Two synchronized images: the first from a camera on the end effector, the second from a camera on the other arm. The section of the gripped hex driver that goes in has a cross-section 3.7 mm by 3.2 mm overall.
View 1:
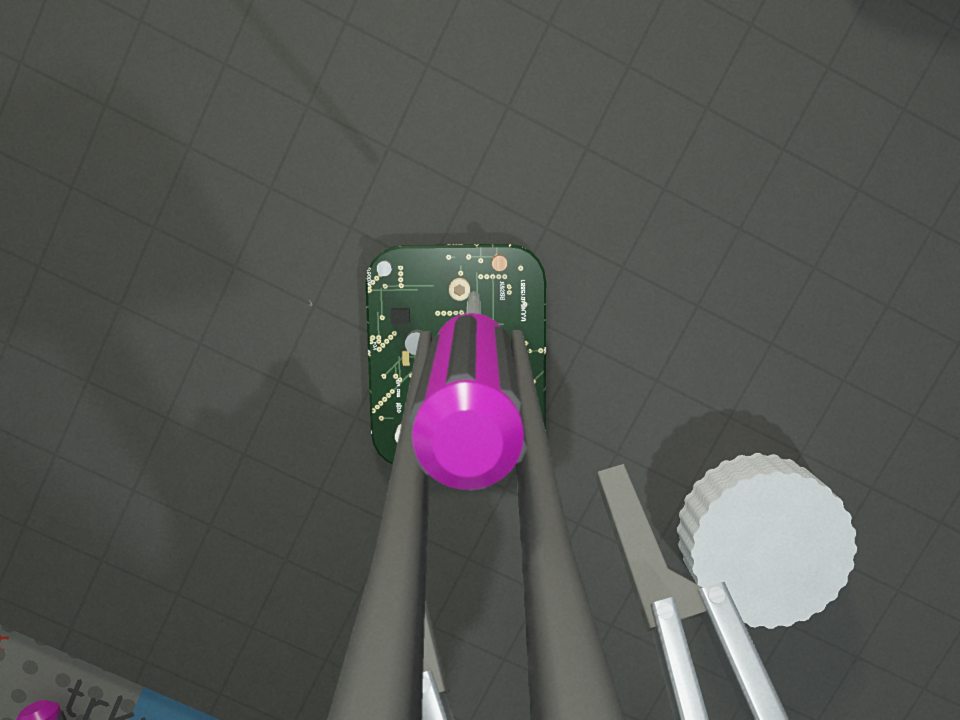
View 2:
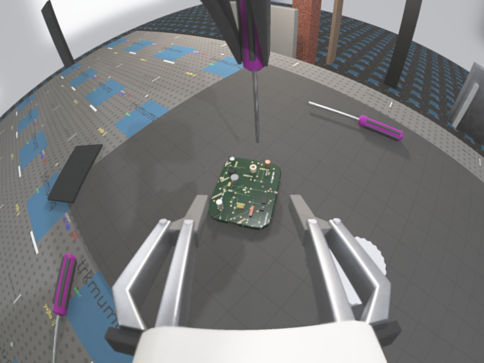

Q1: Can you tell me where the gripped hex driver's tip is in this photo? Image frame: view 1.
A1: (474, 297)
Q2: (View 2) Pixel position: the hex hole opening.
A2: (253, 166)
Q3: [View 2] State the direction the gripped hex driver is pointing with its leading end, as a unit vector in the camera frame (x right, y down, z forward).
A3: [0.08, 0.57, 0.82]
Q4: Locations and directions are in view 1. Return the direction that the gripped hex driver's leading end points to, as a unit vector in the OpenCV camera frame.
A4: [-0.01, -0.21, 0.98]
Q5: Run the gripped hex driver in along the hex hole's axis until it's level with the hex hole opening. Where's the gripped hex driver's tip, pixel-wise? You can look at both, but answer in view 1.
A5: (473, 284)
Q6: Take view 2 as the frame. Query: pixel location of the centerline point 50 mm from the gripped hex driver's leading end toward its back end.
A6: (255, 96)
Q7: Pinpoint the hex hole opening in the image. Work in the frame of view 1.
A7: (459, 290)
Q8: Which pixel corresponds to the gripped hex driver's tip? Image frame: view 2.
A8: (257, 142)
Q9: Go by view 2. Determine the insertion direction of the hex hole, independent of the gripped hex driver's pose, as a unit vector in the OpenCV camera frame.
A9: [0.06, 0.59, 0.81]
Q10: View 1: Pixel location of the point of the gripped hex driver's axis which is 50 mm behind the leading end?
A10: (472, 327)
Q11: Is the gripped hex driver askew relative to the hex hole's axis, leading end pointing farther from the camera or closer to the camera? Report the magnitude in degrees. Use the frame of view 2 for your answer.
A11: farther, 1°
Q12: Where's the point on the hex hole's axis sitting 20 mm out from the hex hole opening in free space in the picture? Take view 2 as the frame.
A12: (252, 153)
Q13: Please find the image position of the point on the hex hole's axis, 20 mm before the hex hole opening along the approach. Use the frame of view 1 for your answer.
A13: (458, 297)
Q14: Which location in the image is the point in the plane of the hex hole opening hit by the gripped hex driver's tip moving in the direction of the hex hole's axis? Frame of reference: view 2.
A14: (257, 166)
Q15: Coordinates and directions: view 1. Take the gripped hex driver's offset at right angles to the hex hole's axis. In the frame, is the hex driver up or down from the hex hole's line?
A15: It's up from the line in the frame.
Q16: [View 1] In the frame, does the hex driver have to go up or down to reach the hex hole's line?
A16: It has to go down in the frame.
